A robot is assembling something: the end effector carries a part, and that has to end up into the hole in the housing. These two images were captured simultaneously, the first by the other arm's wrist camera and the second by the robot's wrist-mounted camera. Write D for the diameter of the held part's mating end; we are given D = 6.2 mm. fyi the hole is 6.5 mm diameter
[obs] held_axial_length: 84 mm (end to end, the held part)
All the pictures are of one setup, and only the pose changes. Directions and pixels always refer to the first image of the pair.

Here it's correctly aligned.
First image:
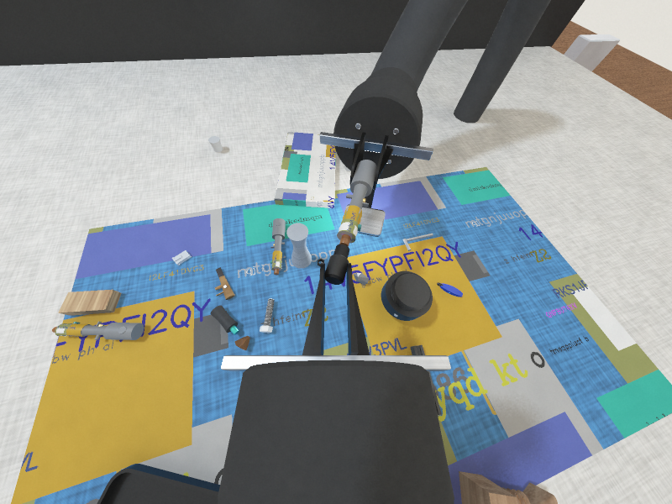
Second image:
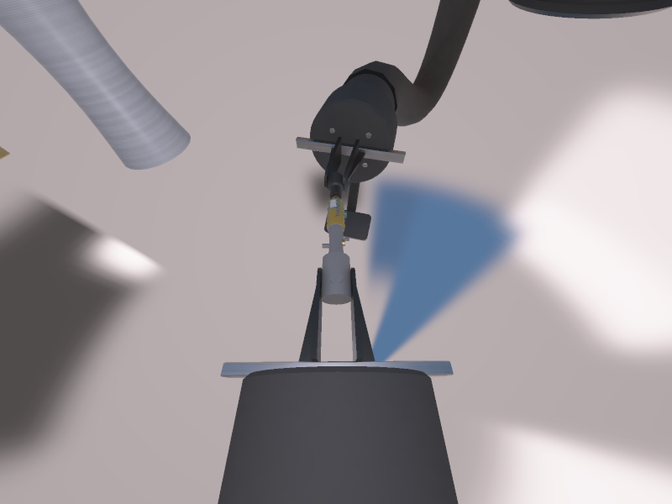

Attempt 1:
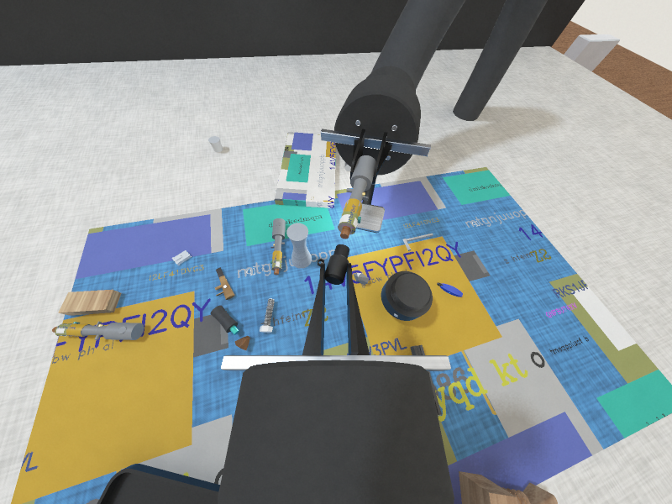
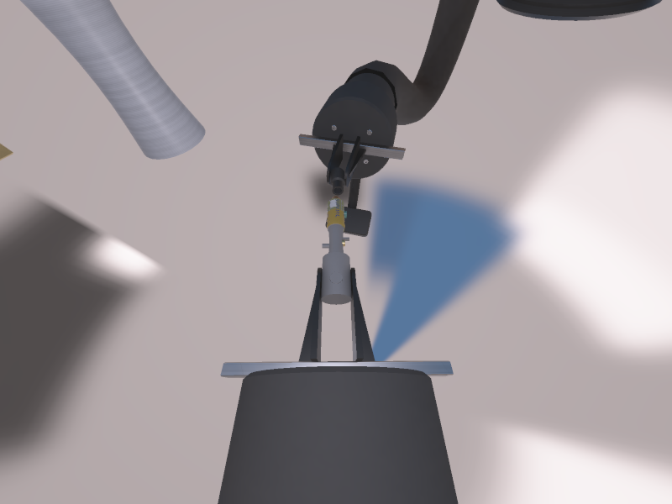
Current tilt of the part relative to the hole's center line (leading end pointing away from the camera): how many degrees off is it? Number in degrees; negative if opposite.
0

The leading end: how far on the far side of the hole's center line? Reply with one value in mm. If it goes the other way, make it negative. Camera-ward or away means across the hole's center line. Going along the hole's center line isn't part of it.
2.0

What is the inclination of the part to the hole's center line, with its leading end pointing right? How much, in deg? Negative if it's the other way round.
0
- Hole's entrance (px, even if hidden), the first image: (342, 248)
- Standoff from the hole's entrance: 11.1 mm

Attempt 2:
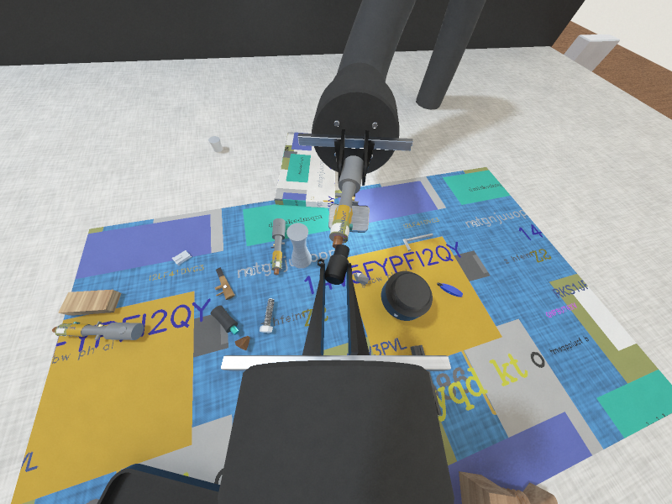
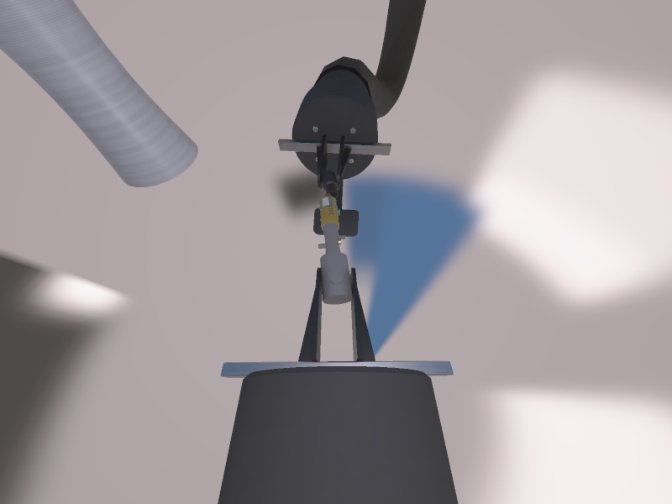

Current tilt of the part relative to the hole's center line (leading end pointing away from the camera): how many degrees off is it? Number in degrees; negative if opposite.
2

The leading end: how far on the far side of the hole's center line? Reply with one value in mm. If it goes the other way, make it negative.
0.8

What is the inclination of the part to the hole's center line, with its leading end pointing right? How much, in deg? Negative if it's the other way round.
5
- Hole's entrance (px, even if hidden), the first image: (342, 248)
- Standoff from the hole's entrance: 0.4 mm
